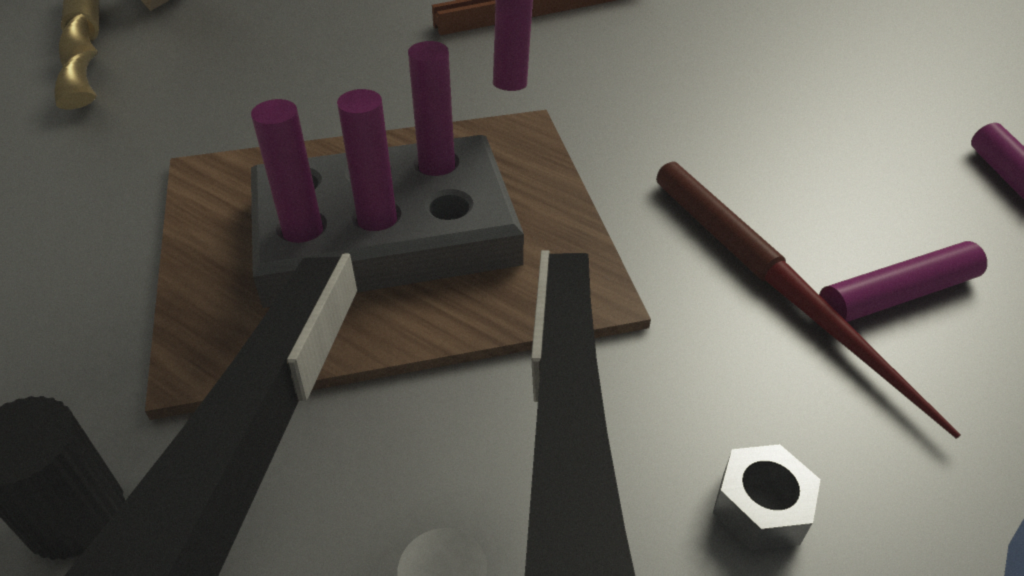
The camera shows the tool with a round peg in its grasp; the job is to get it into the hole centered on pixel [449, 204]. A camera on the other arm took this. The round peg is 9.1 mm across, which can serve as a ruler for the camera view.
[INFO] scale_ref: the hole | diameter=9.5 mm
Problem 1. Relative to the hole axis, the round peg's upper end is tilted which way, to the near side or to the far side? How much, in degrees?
far side, 6°
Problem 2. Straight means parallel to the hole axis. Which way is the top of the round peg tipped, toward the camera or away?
away
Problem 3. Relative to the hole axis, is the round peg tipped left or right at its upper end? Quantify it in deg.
right, 3°
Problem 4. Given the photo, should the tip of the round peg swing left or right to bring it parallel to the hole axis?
right
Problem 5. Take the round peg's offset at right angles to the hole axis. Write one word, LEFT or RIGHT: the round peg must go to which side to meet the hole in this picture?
LEFT
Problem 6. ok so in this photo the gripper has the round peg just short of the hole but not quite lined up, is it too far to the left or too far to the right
too far to the right
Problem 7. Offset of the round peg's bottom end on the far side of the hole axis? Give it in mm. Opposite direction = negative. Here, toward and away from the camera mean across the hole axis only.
38.4
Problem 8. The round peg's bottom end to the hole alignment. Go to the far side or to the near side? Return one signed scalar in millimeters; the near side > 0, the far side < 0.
38.4
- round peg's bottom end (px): [509, 83]
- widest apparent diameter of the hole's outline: 40 px
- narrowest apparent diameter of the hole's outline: 25 px
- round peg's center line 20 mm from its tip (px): [513, 7]
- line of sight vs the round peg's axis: 66°
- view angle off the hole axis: 51°
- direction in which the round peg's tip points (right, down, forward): [-0.05, 0.78, 0.63]
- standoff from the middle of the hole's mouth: 9.1 mm
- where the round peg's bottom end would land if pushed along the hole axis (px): [509, 113]
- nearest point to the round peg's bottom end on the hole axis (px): [447, 173]
